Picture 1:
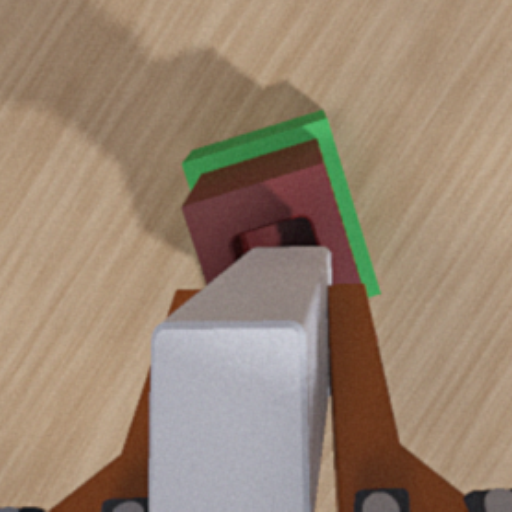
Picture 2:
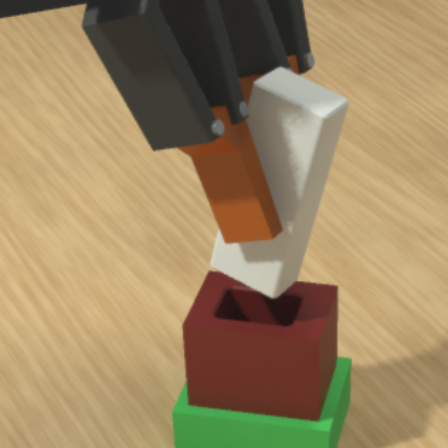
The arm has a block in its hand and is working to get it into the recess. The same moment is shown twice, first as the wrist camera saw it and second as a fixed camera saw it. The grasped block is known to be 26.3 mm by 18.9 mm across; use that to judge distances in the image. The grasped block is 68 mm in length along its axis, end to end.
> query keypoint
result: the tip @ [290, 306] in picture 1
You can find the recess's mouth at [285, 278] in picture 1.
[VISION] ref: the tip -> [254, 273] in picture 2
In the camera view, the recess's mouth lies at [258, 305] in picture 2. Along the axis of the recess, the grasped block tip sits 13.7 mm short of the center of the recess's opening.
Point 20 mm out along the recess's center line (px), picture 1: [284, 316]
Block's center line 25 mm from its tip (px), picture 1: [276, 337]
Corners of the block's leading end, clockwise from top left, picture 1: [251, 250], [327, 249], [330, 364], [253, 365]
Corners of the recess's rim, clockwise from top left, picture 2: [227, 286], [303, 294], [291, 325], [213, 316]
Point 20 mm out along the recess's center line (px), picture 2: [257, 256]
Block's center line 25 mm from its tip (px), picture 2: [270, 210]
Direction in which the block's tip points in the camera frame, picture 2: [-0.28, 0.72, 0.63]
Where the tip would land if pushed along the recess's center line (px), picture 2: [255, 306]
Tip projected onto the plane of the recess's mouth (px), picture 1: [290, 281]

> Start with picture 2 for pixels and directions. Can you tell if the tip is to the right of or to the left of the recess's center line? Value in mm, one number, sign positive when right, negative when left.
-1.3

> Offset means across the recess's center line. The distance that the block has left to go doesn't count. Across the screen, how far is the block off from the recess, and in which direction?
1.3 mm to the left

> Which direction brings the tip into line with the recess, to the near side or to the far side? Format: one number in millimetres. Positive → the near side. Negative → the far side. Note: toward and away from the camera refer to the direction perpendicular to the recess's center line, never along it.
-0.8

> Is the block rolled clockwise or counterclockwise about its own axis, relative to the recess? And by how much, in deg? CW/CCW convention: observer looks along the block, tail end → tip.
15.3° clockwise

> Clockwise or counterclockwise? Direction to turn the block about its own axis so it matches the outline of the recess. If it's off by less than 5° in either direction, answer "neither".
Counterclockwise

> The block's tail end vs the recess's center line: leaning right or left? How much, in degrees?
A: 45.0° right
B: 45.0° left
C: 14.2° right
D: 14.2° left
C

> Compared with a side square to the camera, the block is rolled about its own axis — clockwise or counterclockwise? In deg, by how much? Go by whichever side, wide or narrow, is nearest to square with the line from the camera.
20.4° clockwise

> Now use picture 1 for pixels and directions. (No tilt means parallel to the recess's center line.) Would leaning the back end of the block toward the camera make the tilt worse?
Yes

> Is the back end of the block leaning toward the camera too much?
Yes
